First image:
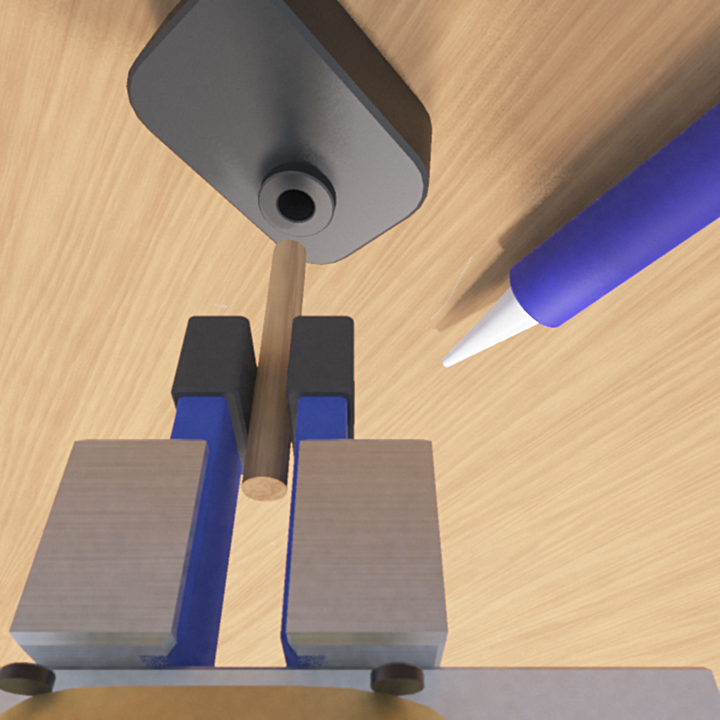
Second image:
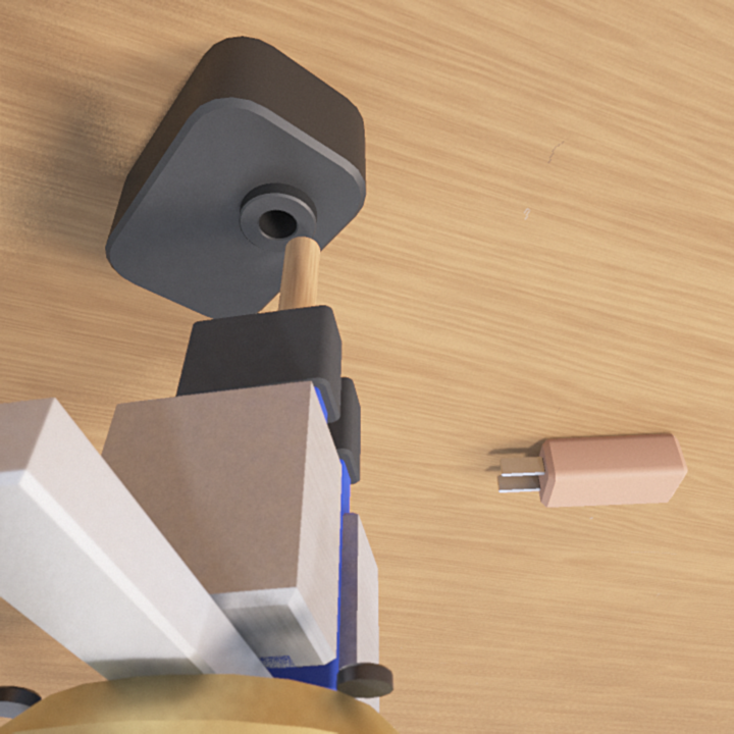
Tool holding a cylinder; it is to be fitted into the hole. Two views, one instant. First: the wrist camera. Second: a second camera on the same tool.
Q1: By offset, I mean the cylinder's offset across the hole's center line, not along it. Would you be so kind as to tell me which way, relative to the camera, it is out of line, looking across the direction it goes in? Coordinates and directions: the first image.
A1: Away from the camera
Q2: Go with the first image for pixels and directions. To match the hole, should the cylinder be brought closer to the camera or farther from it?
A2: Closer
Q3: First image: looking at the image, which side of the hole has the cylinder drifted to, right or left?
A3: right
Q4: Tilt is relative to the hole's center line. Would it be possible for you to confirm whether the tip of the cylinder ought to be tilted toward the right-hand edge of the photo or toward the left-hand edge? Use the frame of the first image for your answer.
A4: It ought to be tilted toward the right-hand edge.
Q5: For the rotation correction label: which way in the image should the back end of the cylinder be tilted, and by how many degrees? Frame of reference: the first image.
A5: Left, 6°
